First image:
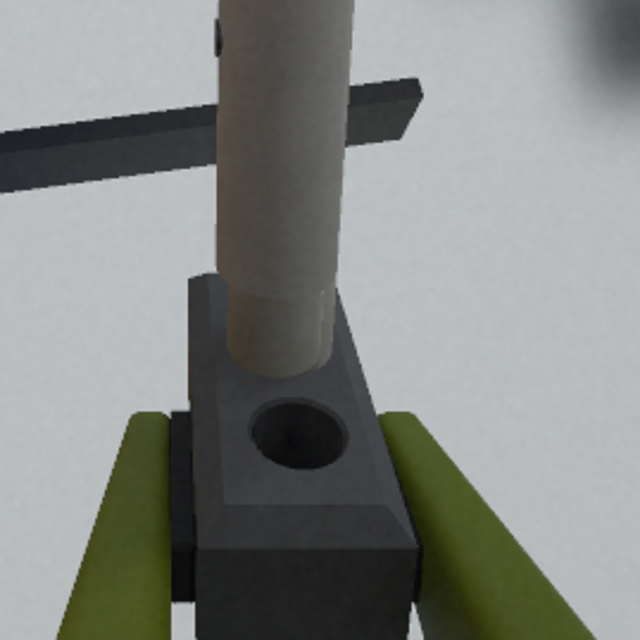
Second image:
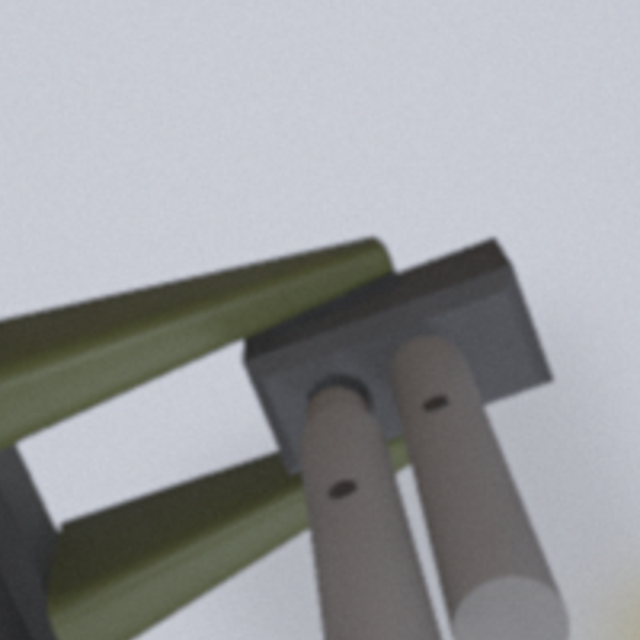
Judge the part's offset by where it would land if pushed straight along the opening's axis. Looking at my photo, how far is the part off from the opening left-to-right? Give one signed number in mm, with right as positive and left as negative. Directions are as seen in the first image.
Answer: -2.8 mm
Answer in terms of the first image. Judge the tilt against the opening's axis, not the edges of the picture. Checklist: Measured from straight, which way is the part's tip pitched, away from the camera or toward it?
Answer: The tip is pitched 2° toward the camera.
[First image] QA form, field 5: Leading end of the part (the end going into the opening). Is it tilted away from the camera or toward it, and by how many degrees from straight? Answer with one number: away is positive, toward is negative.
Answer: -2°
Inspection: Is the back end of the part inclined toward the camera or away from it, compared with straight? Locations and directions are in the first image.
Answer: The back end is inclined 2° away from the camera.
